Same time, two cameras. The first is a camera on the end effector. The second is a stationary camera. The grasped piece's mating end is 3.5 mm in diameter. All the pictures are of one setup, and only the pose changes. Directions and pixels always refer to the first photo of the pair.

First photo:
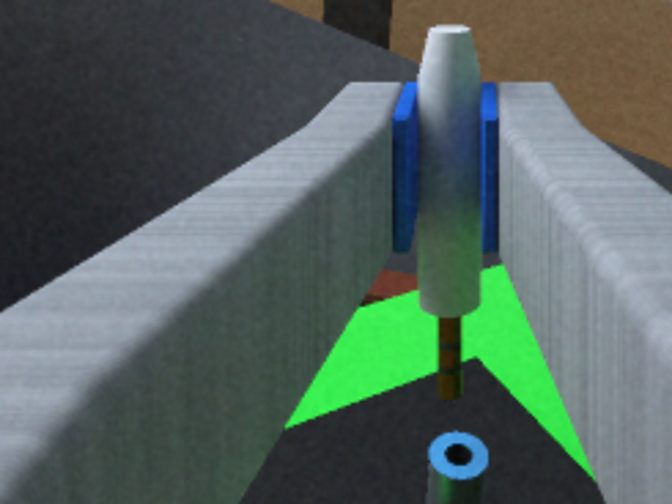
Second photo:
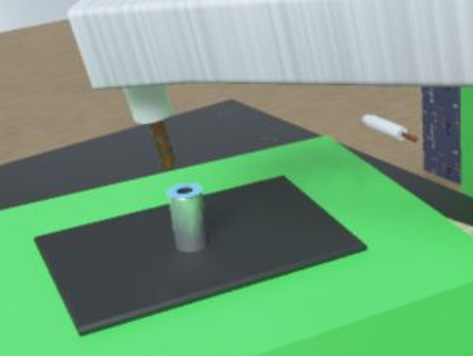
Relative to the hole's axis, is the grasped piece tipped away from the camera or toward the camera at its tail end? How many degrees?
6° away
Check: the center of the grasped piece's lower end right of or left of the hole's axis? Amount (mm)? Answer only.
2.1 mm left
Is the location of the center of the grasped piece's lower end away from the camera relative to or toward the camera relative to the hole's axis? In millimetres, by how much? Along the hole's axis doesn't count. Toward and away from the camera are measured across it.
1.9 mm away
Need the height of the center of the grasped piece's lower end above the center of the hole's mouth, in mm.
7.4

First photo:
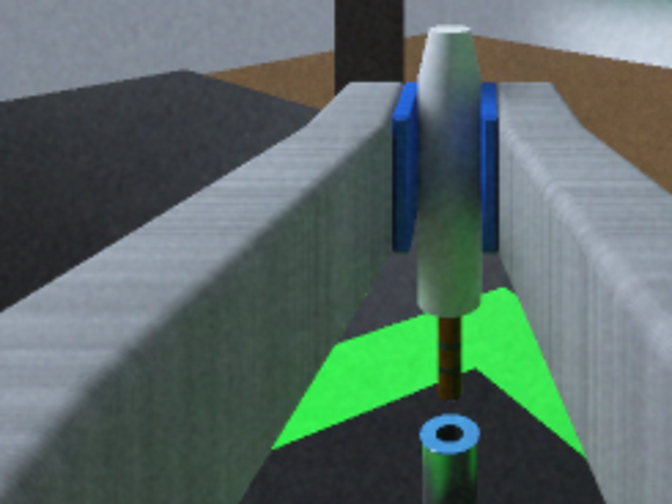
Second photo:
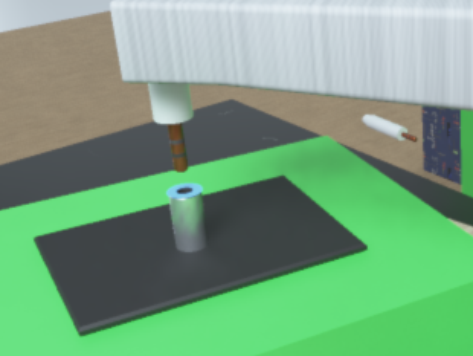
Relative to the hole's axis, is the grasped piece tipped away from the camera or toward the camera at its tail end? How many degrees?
0°
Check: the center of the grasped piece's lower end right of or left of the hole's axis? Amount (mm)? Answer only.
0.0 mm
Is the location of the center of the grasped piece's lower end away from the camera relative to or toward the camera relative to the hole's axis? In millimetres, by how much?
0.0 mm
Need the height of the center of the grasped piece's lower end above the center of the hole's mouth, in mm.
5.4

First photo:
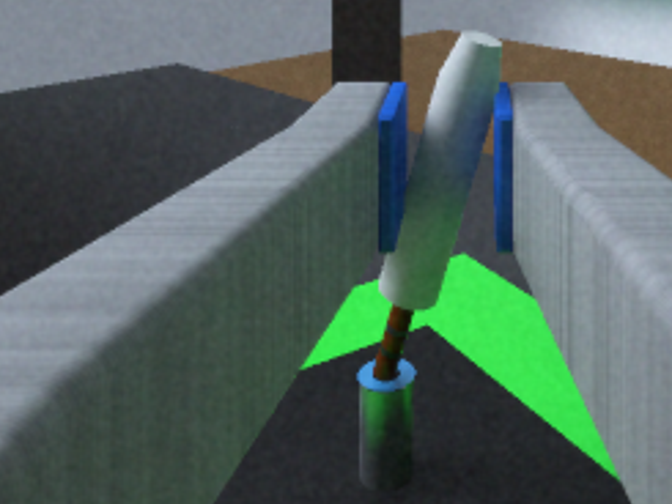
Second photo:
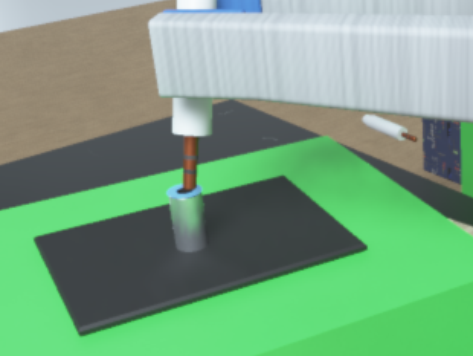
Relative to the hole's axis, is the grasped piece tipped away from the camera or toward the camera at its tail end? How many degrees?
7° toward
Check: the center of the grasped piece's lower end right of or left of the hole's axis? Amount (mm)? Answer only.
0.5 mm left
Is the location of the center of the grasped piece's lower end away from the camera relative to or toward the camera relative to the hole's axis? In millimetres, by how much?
1.3 mm toward
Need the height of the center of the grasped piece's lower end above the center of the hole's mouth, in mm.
0.5

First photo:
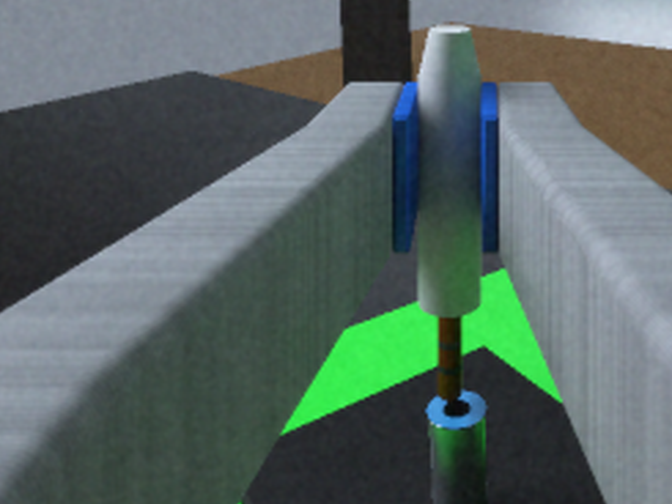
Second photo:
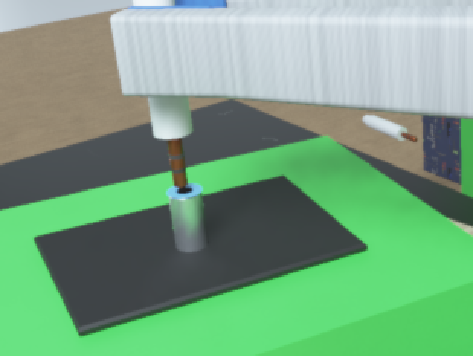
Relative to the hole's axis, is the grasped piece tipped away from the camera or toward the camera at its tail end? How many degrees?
0°
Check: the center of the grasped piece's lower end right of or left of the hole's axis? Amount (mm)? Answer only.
0.9 mm left
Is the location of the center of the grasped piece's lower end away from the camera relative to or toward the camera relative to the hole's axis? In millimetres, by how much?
0.4 mm away
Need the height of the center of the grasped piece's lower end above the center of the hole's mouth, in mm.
1.6

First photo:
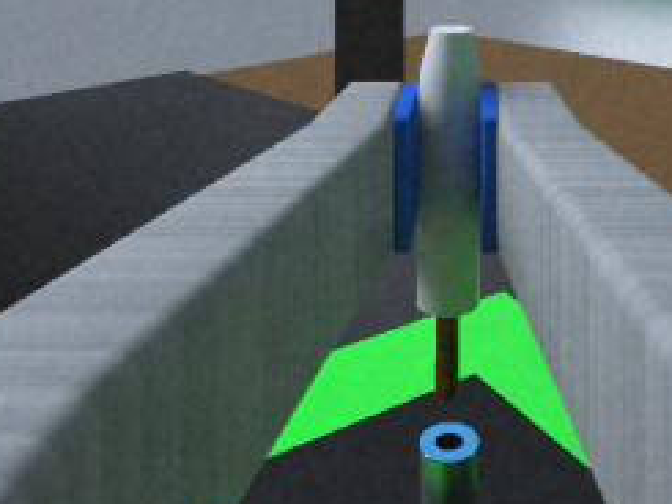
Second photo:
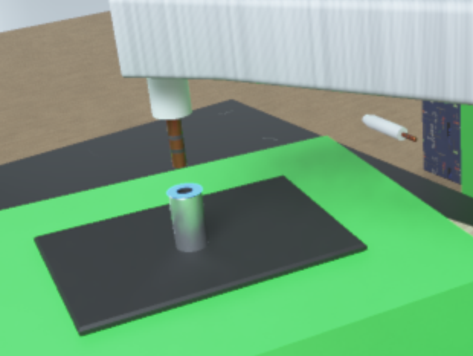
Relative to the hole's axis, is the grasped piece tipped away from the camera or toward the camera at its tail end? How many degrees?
0°
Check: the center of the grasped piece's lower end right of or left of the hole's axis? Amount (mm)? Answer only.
0.3 mm left
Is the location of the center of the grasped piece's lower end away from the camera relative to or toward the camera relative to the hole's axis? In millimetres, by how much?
0.1 mm away
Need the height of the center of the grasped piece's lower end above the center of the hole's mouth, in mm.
6.5

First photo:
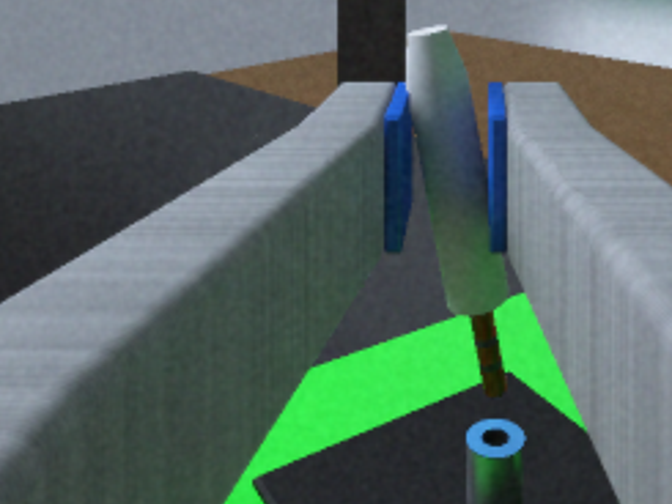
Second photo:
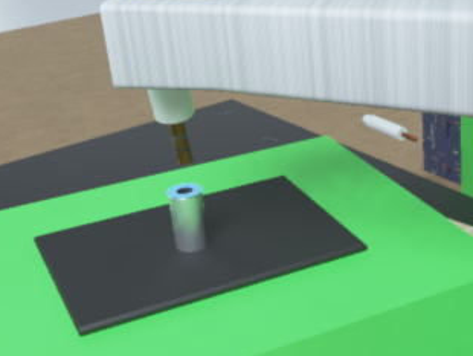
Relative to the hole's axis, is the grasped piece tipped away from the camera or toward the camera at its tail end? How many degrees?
0°
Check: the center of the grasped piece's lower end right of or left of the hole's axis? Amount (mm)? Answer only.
0.1 mm right
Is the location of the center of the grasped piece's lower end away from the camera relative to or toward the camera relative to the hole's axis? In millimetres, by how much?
1.4 mm toward
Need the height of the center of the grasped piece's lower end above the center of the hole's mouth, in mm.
7.4
